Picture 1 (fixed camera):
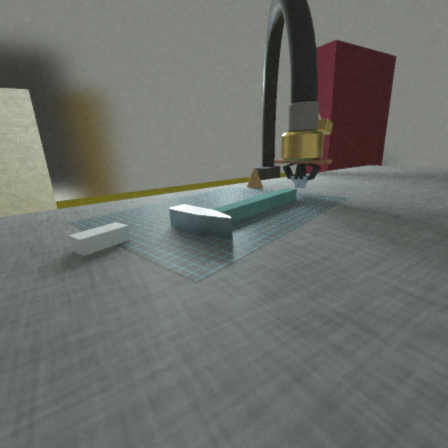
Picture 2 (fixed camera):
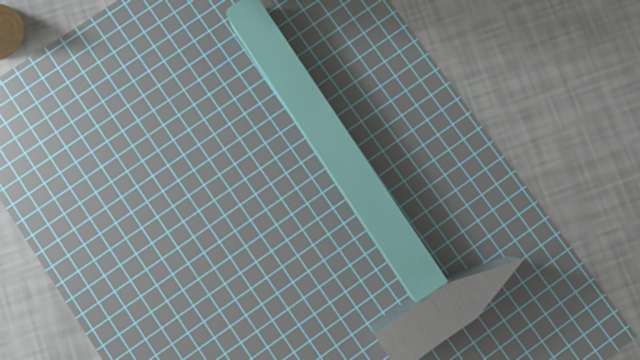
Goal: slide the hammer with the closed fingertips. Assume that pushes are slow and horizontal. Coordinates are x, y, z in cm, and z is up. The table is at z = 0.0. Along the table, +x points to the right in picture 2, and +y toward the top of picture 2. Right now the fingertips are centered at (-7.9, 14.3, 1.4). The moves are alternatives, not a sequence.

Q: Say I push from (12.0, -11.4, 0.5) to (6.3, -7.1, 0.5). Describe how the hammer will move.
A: It slides along with almost no turn.

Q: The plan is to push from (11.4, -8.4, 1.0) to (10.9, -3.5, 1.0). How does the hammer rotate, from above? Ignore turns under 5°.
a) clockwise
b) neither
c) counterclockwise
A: c

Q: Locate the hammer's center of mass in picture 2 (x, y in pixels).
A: (423, 289)

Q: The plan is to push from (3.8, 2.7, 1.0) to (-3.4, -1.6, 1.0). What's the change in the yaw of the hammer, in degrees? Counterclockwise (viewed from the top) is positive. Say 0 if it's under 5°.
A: 40

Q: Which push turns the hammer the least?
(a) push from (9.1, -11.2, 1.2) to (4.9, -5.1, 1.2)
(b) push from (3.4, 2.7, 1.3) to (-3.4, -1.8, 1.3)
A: (a)

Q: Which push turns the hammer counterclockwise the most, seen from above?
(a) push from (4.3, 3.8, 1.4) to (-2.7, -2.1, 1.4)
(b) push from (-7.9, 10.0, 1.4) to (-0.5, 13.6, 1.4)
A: (a)

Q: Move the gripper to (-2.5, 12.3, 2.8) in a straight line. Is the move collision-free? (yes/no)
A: yes

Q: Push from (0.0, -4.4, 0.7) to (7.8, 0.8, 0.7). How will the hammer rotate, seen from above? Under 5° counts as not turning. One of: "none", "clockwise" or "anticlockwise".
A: clockwise

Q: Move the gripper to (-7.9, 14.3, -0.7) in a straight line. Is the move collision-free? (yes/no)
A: no

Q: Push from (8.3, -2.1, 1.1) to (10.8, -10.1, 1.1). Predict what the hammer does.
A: It slides, and turns clockwise by about 55° (seen from above).
